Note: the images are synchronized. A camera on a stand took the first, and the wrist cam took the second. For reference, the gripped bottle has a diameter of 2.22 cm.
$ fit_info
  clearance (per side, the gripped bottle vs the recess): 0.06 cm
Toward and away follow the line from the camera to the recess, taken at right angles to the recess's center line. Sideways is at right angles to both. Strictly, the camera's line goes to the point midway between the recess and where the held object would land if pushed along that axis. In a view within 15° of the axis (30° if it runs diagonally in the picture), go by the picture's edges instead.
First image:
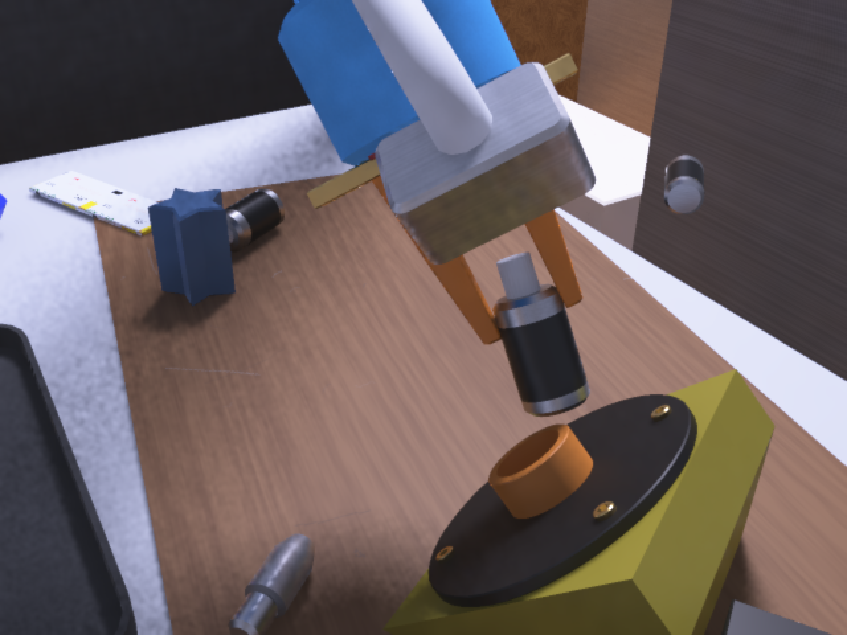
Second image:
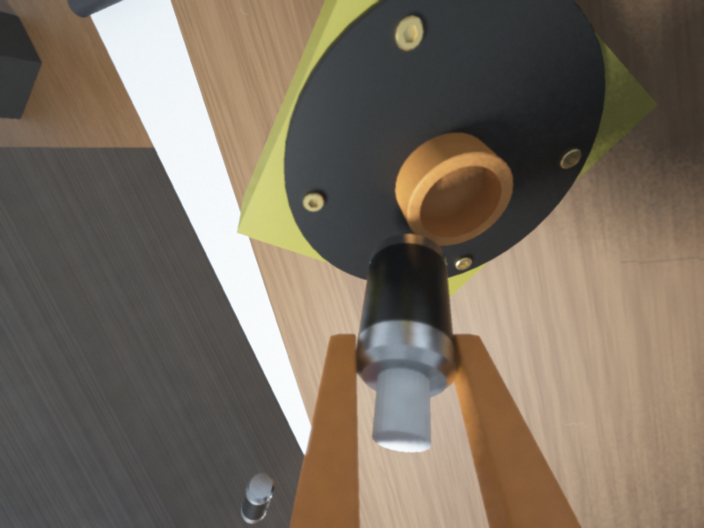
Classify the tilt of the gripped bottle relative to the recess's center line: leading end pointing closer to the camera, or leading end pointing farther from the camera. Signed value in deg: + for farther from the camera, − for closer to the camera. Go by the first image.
2

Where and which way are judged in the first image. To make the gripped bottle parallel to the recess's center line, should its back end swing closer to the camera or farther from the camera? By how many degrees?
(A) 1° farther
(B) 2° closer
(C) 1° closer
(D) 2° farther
D

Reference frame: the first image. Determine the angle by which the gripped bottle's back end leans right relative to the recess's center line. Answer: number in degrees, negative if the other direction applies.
17

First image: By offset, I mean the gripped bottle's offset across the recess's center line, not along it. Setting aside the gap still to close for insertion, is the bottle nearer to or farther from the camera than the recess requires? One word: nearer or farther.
farther

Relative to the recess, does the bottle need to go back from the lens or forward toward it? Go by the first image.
Forward toward the lens, 13.0 mm.

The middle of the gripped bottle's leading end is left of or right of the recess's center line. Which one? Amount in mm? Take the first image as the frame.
right, 16.7 mm

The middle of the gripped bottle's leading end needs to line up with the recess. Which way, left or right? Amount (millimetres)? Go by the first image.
left, 16.7 mm
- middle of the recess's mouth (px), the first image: [527, 453]
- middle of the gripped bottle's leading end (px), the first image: [558, 405]
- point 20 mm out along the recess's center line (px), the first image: [490, 401]
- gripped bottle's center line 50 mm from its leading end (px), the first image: [513, 259]
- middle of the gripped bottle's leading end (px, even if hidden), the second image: [407, 258]
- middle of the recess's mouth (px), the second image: [460, 204]
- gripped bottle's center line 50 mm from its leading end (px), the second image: [401, 438]
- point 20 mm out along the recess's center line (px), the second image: [494, 251]
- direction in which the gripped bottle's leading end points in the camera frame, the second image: [0.16, -0.68, 0.71]
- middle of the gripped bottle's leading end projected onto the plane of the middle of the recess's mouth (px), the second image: [405, 252]
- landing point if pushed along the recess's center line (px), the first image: [563, 412]

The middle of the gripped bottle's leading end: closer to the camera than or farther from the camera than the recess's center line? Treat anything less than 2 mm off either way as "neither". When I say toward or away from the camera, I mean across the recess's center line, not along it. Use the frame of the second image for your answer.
farther

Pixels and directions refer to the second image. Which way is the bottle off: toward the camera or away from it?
Away from the camera, 6.2 mm.
